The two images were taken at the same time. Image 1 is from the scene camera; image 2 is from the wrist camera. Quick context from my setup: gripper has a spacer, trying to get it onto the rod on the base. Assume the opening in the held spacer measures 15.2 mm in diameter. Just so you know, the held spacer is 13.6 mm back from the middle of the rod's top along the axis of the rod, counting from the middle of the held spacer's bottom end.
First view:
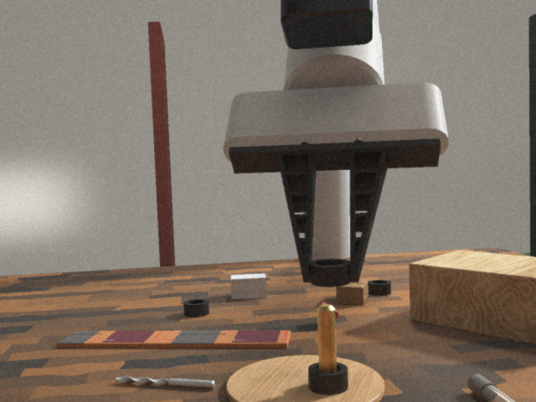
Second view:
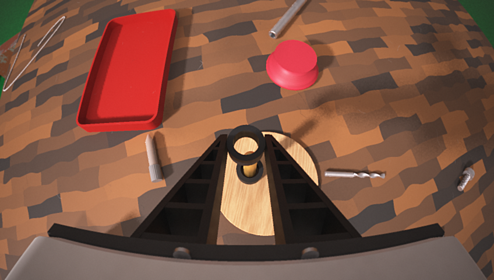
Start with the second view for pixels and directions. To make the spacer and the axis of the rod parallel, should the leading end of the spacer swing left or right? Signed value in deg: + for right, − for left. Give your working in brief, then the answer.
Leading end at [245, 148]
10 mm back along its center line: [246, 142]
If it were straight, that would be at [245, 143]
The difference has a component of 0.1 px right
At about 1.71 px/mm, that's 0.1 / 1.71 = 0.1 mm
Its top leans asin(0.1 / 10) = 1° that way, so its leading end points left
Answer: +1

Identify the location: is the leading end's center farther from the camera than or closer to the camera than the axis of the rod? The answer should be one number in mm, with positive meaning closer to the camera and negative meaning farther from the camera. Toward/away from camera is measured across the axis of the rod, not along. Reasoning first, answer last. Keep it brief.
The second view: leading end at [245, 148], rod at [250, 157]
The first view: leading end at [330, 282], rod at [325, 305]
Let g be the gap along the axis, d the offset away from the second view's camera, and s the offset to the right in the second view
s ≈ -3.2 mm
In the second view it looks 5.2 mm out along the axis: 0.26 g + 0.96 d + 0.04 s = 5.2
In the first view it looks 12.7 mm out along the axis: 0.97 g - 0.24 d + 0.03 s = 12.7
Solving: g = 13.7 mm, d = 1.9 mm
Answer: -1.9

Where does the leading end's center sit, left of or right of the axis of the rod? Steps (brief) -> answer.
Leading end at [245, 148], rod at [250, 157]
Gap along the axis ≈ 13.6 mm
Pushed straight on, it lands at [245, 154]
Its miss has a component of 4.7 px left
Scale that way ≈ 1.48 px/mm
Offset = 4.7 / 1.48 = 3.2 mm
Answer: Left
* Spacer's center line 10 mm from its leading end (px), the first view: [329, 264]
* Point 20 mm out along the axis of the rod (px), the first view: [324, 270]
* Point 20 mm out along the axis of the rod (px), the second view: [251, 148]
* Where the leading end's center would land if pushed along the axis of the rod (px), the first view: [331, 306]
